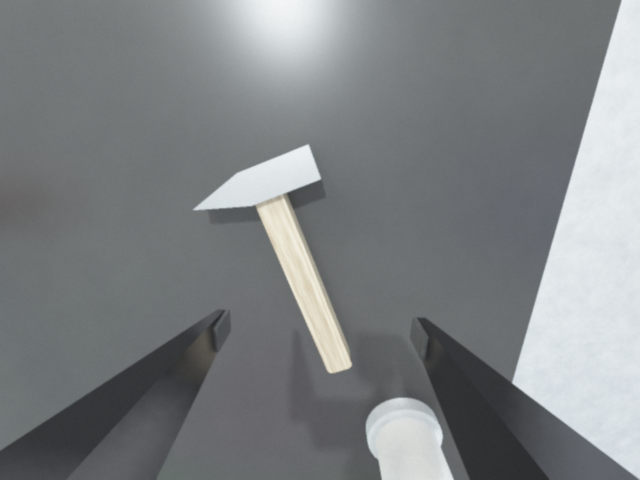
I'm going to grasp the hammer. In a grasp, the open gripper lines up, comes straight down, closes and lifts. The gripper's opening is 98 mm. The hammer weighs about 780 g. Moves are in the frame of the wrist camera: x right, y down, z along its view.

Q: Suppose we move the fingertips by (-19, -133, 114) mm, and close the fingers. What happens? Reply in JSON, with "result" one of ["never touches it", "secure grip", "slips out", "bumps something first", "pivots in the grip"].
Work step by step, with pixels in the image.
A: Open fingertips: (249, 146) and (351, 149)
Their height above the table: 4 mm
Way in: clear.
The fingers overlap it by 27 mm from their tips.
They meet a corner or a slope.
That's too steep for friction to hold.
Answer: {"result": "slips out"}
